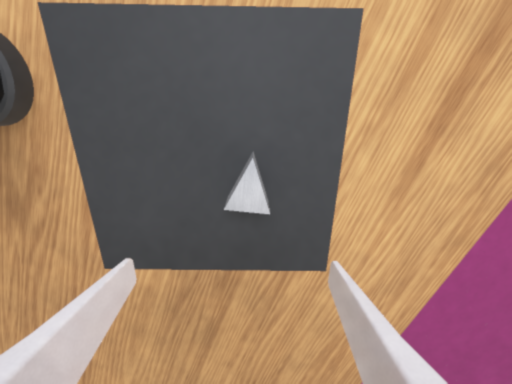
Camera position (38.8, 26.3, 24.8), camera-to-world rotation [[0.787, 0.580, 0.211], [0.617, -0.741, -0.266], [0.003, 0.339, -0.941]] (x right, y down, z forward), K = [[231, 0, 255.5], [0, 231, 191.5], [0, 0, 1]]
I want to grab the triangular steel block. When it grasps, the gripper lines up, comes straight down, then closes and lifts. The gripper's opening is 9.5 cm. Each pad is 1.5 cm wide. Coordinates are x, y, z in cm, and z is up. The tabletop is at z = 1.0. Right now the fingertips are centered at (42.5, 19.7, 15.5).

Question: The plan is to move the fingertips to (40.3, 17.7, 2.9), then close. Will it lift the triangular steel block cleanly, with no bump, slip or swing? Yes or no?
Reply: No

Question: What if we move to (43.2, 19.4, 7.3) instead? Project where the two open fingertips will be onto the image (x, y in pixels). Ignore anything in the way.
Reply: (188, 211) and (302, 213)
